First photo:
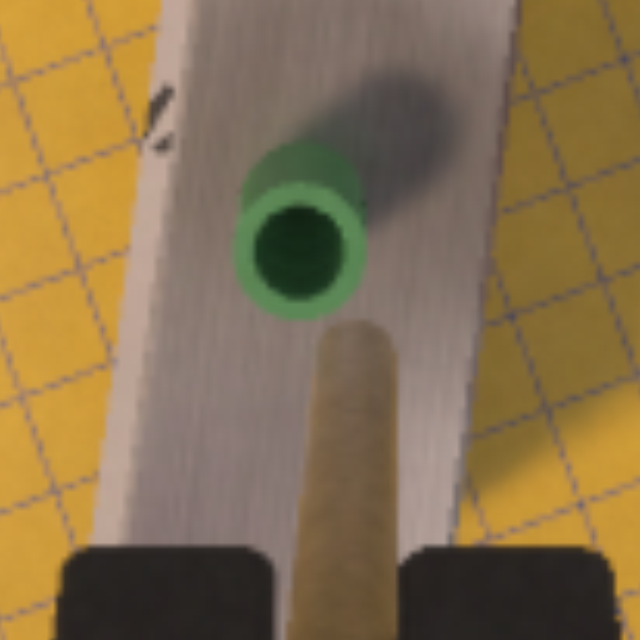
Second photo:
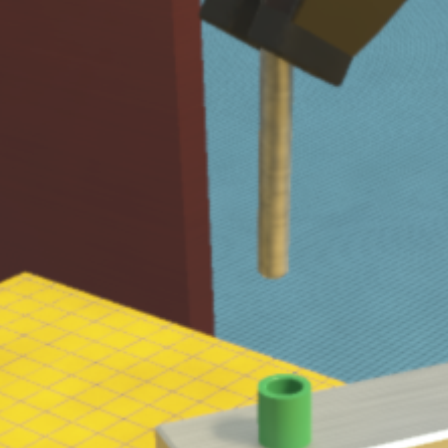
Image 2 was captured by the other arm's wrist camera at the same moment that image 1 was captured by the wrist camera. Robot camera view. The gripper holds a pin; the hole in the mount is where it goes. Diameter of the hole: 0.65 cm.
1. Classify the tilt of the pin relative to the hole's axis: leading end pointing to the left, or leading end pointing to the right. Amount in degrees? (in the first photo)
2° right
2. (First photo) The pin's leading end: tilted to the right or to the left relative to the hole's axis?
Right
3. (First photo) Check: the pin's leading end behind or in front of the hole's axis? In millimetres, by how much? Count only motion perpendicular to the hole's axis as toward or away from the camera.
0 mm
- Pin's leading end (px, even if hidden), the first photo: [356, 356]
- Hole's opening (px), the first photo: [299, 252]
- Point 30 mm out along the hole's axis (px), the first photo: [290, 431]
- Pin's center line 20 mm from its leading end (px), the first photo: [348, 514]
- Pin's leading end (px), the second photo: [272, 274]
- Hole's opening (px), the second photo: [284, 386]
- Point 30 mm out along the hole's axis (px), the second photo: [282, 214]
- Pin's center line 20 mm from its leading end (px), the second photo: [275, 152]
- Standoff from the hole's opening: 19 mm
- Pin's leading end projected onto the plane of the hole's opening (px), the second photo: [274, 377]
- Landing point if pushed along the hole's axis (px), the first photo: [353, 254]
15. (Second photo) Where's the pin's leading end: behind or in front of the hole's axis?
Behind
